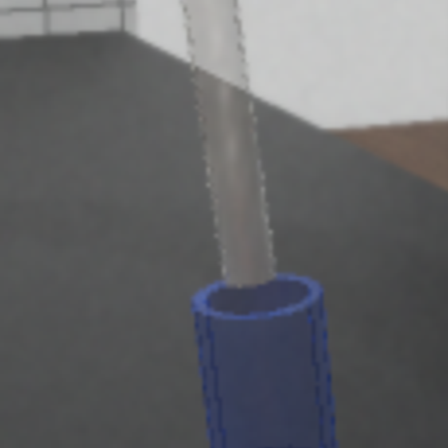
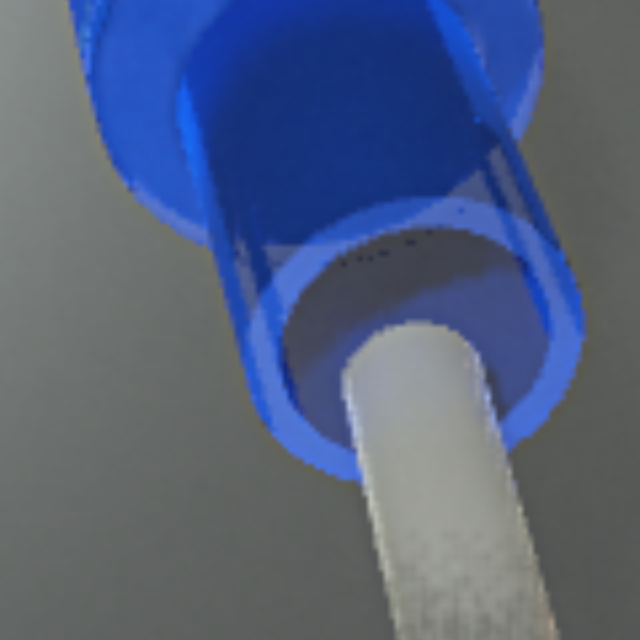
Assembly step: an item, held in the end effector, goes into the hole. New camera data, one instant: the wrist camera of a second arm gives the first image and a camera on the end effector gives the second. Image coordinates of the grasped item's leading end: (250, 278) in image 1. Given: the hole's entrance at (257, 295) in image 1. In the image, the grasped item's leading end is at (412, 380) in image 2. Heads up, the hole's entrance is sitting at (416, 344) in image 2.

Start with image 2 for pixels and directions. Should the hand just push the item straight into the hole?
No. Swing the item's back end 2.7 degrees right, pivoting on its tip. Then push it straight in.
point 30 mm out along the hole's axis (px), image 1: (237, 109)
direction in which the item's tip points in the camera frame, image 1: [0.13, 0.91, 0.39]
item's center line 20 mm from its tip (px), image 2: (464, 588)
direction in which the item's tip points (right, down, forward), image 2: [-0.23, -0.54, 0.81]
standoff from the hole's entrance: 2.8 mm
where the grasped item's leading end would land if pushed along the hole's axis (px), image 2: (404, 354)
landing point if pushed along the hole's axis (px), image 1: (251, 295)
